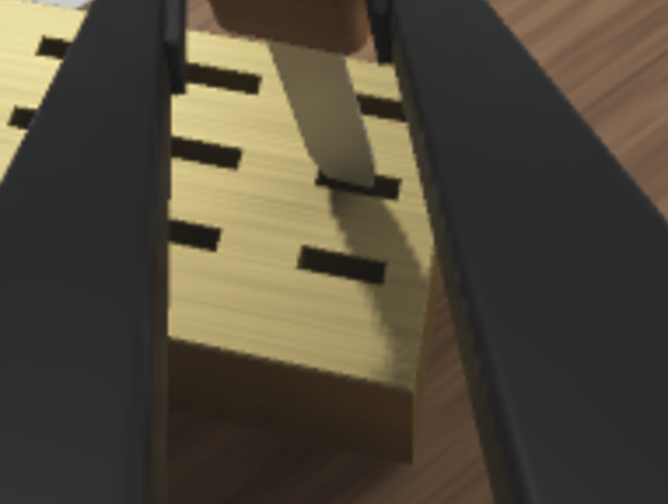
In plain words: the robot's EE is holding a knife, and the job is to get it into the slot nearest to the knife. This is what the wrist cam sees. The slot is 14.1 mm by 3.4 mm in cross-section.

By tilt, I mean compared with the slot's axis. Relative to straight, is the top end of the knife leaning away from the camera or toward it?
It leans 4 degrees away from the camera.
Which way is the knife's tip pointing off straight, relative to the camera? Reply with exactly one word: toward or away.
toward
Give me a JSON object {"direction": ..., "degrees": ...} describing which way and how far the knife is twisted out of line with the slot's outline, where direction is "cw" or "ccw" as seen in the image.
{"direction": "cw", "degrees": 5}
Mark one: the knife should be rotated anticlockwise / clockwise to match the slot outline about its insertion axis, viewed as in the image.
anticlockwise
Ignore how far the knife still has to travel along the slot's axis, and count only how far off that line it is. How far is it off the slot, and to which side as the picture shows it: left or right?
1.4 mm to the left
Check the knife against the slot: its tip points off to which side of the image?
Right
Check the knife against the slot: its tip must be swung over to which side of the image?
Left
